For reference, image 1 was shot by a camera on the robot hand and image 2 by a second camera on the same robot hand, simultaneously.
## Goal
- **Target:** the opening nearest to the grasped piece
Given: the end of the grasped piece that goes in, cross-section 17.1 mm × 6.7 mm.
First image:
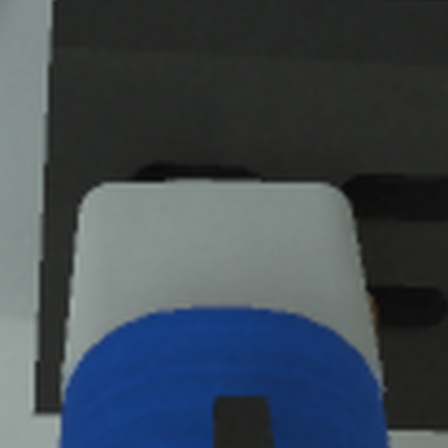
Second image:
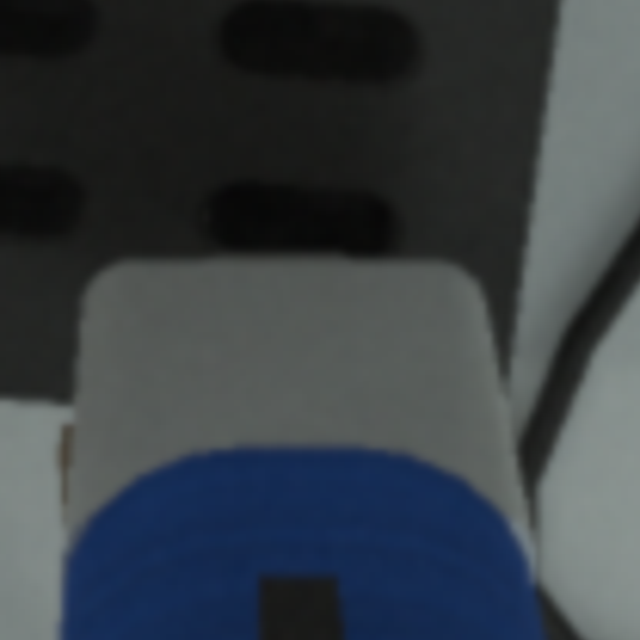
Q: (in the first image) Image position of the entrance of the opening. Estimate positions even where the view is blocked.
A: (196, 191)

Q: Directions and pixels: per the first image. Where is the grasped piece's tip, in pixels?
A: (213, 200)

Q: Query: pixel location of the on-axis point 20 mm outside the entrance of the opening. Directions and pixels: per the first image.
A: (203, 277)

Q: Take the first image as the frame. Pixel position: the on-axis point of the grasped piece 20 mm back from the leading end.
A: (216, 285)

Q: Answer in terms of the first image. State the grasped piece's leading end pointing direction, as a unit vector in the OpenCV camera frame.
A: [0.02, -0.40, 0.91]

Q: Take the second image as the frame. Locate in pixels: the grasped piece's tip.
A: (278, 286)

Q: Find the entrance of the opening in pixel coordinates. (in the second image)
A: (300, 227)

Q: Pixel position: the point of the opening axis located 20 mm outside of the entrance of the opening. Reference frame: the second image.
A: (301, 338)

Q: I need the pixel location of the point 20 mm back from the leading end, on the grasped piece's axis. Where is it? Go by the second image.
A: (286, 412)

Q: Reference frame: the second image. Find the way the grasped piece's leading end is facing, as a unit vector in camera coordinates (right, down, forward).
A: [0.02, -0.40, 0.91]

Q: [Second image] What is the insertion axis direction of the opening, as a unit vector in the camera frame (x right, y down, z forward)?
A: [0.06, -0.38, 0.92]

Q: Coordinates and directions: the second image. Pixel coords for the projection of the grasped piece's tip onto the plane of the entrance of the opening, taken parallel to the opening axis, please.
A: (279, 252)

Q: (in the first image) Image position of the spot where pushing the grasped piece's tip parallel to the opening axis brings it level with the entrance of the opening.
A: (210, 174)

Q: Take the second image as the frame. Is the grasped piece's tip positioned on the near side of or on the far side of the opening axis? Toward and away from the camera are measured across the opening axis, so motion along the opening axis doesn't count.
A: far side

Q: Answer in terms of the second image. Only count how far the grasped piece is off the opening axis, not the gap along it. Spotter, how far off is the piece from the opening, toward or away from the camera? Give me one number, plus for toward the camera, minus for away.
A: -2.7 mm

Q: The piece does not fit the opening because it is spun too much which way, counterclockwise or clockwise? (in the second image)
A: counterclockwise

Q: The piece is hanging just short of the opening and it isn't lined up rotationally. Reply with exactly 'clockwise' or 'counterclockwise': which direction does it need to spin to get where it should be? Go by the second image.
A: clockwise

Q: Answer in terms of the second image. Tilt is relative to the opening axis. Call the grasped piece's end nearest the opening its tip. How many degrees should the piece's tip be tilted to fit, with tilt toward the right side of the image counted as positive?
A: 2°

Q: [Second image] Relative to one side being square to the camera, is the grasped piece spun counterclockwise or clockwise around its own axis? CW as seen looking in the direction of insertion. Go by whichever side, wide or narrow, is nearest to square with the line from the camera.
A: clockwise
